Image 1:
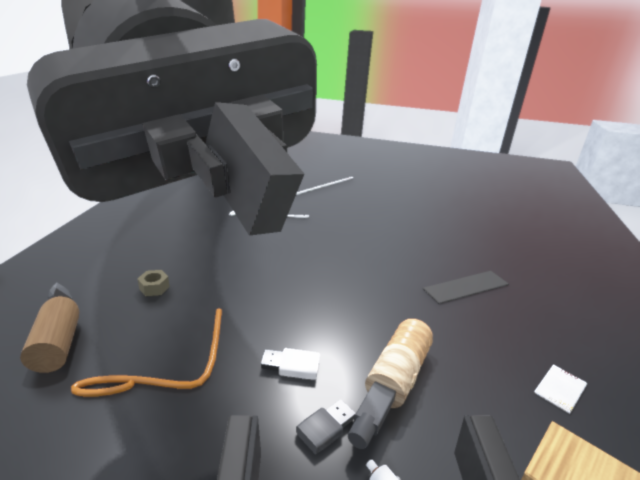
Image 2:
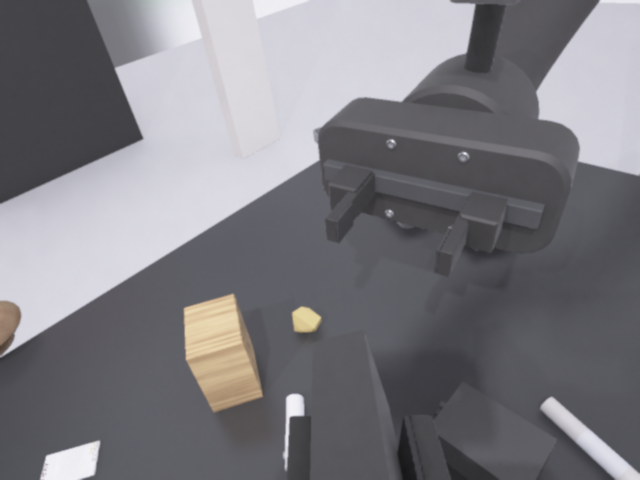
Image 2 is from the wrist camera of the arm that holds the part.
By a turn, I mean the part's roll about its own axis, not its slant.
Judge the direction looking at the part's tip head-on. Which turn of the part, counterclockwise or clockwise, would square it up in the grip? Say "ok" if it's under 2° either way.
Counterclockwise
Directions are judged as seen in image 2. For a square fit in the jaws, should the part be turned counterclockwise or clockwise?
Clockwise
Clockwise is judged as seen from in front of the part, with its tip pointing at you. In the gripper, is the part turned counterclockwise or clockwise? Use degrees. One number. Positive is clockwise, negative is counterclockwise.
+18
